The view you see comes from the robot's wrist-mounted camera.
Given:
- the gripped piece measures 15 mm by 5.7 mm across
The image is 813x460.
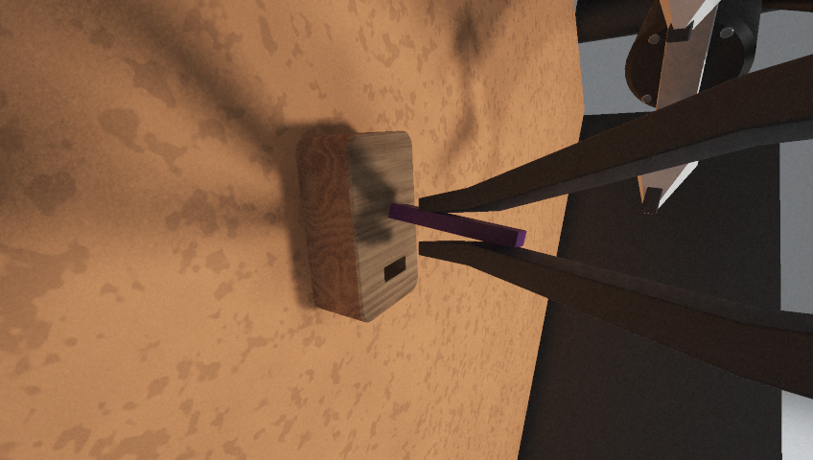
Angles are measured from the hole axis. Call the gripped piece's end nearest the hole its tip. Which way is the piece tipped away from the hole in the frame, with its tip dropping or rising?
rising
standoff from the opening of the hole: 2.6 mm

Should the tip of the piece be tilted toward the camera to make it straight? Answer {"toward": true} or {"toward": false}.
{"toward": false}

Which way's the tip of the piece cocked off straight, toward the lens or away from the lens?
Toward
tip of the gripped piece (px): (398, 210)
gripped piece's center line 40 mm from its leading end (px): (498, 234)
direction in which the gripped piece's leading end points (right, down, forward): [-0.86, -0.22, 0.45]
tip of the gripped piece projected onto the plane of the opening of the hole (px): (393, 210)

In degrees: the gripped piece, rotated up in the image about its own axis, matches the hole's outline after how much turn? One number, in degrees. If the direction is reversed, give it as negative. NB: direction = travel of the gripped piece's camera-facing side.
-14

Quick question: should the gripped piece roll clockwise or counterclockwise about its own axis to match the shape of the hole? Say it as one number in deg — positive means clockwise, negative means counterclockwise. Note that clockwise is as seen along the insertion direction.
-14

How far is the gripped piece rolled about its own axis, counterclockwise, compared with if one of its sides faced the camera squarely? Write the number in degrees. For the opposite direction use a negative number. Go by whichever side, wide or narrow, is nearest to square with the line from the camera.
5

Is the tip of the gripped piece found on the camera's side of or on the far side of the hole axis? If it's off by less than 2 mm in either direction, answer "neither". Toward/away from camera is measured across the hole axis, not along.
camera's side

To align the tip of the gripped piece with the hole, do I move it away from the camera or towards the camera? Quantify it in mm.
away, 7.8 mm
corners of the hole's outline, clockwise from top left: (383, 267), (405, 255), (405, 269), (384, 283)
